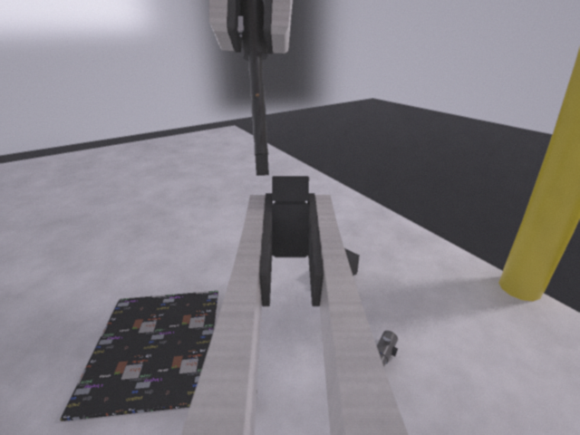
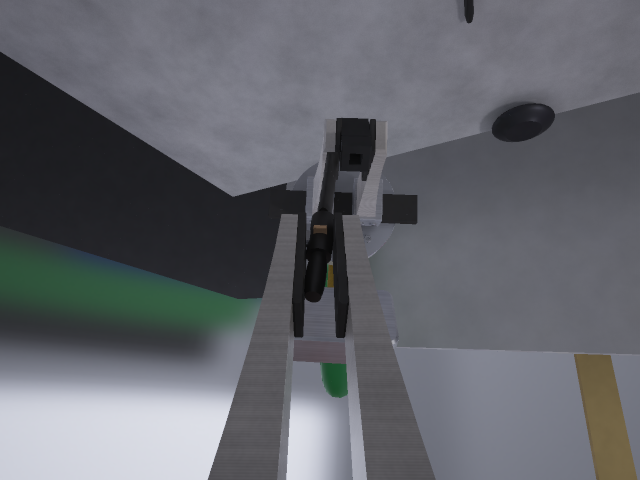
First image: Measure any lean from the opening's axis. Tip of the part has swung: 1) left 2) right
2
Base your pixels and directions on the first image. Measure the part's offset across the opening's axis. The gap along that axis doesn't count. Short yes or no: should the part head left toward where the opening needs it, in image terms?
No
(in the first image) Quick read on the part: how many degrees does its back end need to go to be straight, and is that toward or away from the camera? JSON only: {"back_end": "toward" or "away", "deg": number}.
{"back_end": "away", "deg": 2}
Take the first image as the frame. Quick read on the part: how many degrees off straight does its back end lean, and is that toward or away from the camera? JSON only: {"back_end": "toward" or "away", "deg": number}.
{"back_end": "toward", "deg": 2}
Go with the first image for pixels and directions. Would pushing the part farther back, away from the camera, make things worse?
Yes
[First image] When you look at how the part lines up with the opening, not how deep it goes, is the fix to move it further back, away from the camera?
No
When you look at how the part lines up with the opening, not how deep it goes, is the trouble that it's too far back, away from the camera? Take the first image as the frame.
Yes
